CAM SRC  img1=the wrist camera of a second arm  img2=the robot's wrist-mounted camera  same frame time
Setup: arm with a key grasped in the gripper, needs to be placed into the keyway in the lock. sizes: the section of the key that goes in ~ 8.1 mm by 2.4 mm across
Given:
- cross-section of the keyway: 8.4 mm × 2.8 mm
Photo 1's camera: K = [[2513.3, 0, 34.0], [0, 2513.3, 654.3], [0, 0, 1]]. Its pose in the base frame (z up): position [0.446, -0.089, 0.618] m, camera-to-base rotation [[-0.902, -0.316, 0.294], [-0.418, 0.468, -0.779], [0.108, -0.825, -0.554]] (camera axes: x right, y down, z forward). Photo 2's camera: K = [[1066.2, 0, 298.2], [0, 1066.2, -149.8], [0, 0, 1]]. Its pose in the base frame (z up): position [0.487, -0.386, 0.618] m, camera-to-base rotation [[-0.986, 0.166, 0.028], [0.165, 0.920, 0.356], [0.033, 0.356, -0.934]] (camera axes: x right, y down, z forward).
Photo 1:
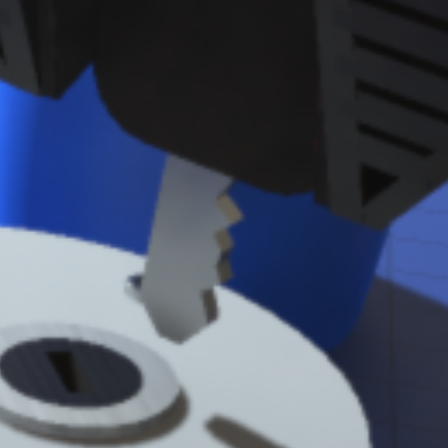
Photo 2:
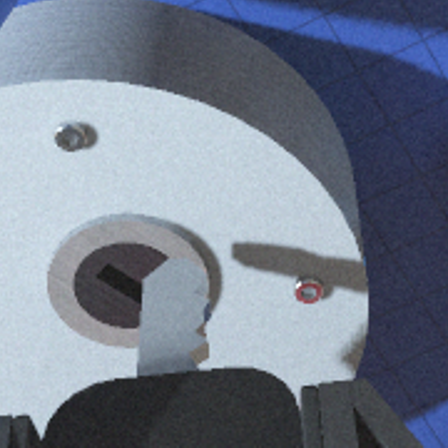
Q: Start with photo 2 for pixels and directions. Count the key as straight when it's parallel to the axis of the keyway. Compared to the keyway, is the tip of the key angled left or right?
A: Left.
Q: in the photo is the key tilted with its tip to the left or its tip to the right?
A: left
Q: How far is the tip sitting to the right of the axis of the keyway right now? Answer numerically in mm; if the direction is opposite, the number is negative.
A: 6.0
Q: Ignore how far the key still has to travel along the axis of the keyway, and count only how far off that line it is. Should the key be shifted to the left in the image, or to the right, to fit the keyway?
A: It should be shifted to the left.
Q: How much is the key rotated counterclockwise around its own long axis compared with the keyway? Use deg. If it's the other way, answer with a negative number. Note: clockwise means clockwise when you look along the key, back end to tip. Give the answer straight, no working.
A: 43
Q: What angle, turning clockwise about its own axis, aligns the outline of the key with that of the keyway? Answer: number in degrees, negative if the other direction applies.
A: 43
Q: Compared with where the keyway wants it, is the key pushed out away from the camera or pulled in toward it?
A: Pulled in
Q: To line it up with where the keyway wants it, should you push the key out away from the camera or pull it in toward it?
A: Push out
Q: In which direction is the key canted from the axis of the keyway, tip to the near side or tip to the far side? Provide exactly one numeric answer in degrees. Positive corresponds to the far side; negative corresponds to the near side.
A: 1
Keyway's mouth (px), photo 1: x=70, y=372
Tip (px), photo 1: x=175, y=336
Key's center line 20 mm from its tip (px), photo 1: x=216, y=141
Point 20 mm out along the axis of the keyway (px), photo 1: x=95, y=177
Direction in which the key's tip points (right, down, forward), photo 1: [-0.16, 0.81, 0.57]
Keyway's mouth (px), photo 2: x=128, y=285
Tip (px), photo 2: x=178, y=266
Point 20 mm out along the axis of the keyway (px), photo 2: x=107, y=417
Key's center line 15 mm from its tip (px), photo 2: x=175, y=362
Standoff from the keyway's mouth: 4.1 mm
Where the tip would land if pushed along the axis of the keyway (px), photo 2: x=180, y=243
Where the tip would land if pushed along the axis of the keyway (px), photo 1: x=169, y=374
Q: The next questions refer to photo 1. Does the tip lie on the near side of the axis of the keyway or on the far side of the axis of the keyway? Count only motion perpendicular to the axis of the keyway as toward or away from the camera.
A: Far side
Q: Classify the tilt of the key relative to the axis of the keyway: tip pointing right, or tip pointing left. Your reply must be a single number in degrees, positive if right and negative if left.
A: -3
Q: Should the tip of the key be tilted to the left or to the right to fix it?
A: The tip should be tilted to the right.
